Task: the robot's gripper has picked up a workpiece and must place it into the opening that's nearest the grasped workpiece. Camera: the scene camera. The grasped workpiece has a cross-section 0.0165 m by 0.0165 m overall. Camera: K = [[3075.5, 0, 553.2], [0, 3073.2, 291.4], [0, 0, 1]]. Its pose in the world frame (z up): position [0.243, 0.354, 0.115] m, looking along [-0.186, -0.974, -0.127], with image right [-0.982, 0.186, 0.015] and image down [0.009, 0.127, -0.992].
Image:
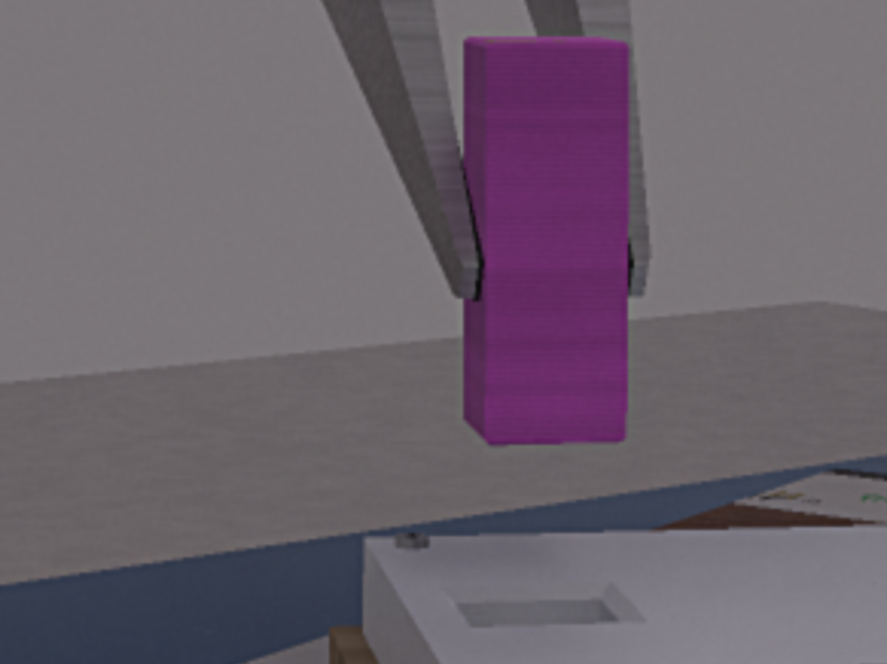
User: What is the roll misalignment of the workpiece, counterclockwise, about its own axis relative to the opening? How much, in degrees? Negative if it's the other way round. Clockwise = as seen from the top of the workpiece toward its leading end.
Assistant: 0

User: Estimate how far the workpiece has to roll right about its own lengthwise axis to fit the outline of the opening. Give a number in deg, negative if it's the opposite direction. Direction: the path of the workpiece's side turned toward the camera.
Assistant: 0

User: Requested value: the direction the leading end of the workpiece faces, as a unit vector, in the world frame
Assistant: [-0.01, 0.01, -1.00]

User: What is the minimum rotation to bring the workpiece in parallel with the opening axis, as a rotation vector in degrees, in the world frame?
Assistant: [0, 0, 0]

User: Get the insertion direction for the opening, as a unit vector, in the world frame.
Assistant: [0.00, 0.00, -1.00]

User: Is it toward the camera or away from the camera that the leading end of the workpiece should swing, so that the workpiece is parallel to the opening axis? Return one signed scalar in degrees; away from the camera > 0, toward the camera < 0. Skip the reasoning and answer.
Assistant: 0

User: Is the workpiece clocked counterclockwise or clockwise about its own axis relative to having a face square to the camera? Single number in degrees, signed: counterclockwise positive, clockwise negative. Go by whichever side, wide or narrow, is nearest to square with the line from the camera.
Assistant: 11

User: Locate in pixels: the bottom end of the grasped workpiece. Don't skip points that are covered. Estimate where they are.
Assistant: [543, 433]

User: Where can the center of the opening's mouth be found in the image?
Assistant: [541, 603]

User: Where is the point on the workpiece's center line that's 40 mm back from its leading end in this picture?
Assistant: [544, 92]

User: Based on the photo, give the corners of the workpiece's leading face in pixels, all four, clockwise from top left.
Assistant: [467, 424], [594, 420], [621, 442], [489, 445]

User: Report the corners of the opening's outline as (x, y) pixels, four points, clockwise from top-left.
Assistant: [454, 588], [600, 584], [631, 618], [478, 623]

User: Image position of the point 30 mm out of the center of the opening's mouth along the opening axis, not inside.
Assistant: [544, 352]

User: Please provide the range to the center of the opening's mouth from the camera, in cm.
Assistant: 36.5 cm

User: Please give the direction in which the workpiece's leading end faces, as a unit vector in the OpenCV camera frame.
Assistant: [-0.01, 0.99, 0.12]

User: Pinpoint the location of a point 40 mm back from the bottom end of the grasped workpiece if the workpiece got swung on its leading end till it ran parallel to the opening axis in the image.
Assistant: [548, 92]

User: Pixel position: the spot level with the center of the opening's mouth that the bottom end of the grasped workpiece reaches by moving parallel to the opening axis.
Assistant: [540, 602]

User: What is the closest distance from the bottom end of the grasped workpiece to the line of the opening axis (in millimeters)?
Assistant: 0.5 mm
